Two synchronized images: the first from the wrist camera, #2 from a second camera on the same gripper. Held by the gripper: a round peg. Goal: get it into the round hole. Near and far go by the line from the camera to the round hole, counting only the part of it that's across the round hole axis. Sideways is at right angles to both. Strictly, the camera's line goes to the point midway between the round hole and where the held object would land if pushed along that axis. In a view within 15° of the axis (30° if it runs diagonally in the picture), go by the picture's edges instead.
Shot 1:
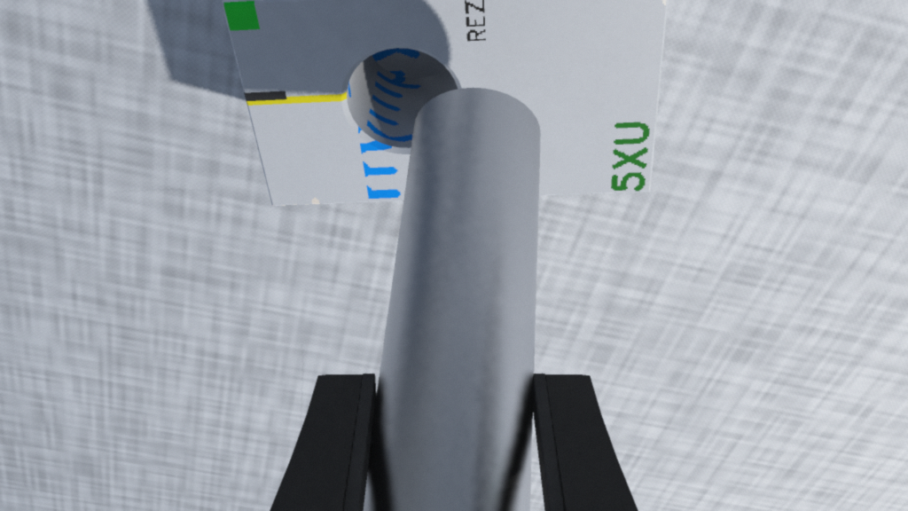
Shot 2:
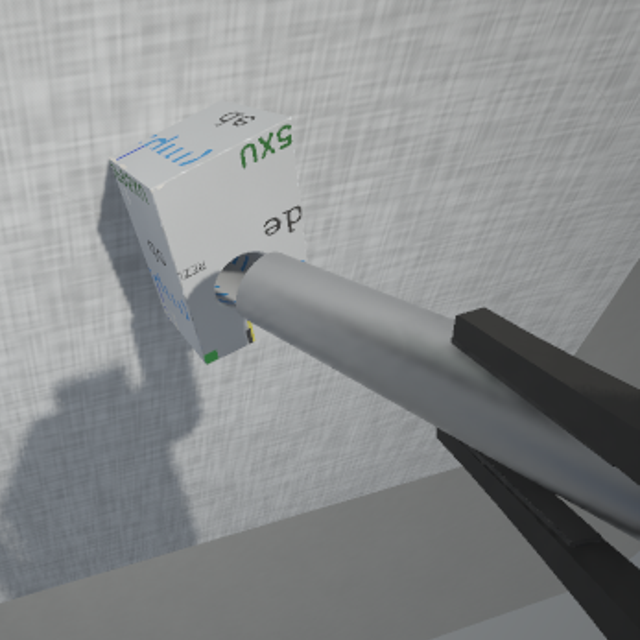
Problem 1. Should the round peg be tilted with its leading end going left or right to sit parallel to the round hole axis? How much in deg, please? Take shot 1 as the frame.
1 degree left
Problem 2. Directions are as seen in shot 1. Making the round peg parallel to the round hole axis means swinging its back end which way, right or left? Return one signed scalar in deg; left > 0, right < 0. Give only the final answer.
-1
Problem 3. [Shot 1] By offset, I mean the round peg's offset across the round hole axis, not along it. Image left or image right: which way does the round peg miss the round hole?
Image right
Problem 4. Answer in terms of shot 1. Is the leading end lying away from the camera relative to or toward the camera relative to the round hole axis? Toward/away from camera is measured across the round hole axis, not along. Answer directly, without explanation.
Toward
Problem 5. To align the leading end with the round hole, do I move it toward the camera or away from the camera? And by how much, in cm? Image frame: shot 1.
0.66 cm away
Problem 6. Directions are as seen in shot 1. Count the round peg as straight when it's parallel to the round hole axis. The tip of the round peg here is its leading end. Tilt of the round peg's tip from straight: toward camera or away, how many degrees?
Toward, 16°
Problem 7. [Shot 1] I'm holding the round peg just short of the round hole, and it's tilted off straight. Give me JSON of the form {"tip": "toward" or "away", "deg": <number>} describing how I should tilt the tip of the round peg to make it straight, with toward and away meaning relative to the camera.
{"tip": "away", "deg": 16}
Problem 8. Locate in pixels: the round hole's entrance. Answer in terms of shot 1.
(402, 102)
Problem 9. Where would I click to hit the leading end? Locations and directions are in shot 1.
(477, 133)
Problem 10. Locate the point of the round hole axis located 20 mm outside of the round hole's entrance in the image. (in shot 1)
(392, 168)
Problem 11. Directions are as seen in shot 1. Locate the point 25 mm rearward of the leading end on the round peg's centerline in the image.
(465, 273)
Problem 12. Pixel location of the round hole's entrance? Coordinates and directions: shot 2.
(244, 281)
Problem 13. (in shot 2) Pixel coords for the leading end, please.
(262, 286)
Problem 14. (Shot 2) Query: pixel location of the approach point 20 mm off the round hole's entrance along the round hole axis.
(288, 317)
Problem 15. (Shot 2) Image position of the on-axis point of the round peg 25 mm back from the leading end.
(362, 333)
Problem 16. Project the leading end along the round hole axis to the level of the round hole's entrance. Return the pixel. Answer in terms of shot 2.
(223, 255)
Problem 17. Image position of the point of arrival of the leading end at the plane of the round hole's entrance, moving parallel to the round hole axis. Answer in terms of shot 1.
(478, 74)
